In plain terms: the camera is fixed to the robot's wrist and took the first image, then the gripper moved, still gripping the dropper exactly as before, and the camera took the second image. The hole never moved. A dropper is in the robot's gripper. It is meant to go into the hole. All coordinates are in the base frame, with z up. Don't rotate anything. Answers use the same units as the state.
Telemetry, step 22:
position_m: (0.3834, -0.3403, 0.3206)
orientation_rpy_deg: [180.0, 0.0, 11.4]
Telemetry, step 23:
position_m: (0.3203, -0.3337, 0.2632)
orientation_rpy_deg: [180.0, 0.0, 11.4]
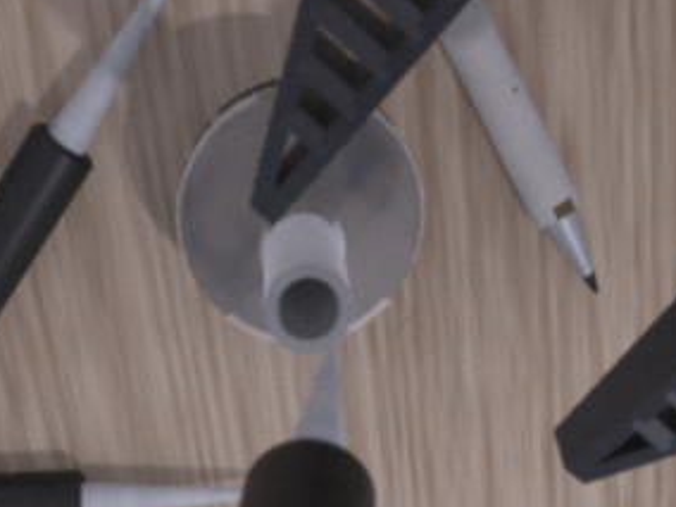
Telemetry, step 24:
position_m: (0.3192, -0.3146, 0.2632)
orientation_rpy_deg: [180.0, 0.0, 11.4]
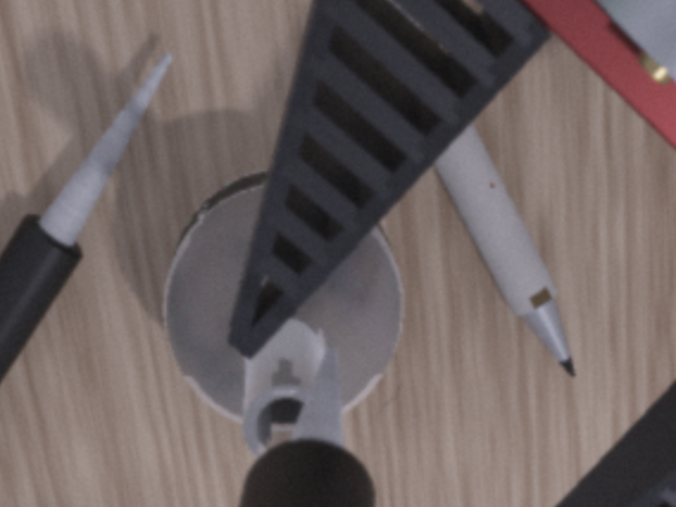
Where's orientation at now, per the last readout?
[180.0, 0.0, 11.4]
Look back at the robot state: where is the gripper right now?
(0.3192, -0.3146, 0.2632)
